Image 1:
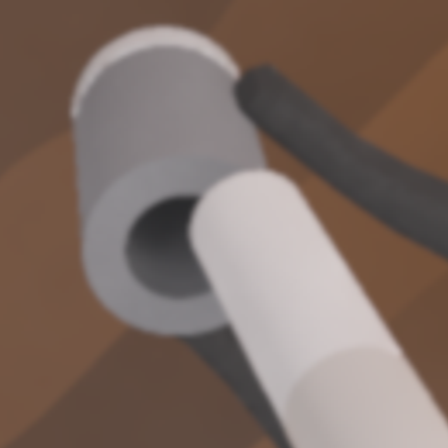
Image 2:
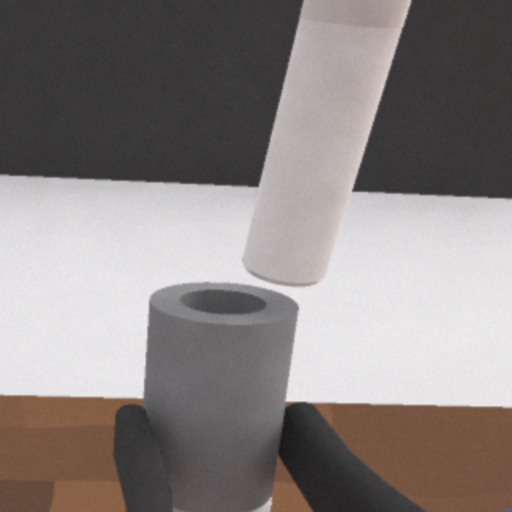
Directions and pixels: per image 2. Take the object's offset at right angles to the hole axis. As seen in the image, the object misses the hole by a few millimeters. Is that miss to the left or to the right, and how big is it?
To the right, 8.9 mm

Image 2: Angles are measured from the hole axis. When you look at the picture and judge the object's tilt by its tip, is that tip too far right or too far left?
The tip is too far left.

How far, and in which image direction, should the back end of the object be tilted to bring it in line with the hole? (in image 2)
7° to the left

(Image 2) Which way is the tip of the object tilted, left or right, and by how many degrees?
Left, 7 degrees

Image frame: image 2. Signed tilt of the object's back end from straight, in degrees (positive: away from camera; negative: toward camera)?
-7°

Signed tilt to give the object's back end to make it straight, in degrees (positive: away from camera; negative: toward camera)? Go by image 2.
+7°
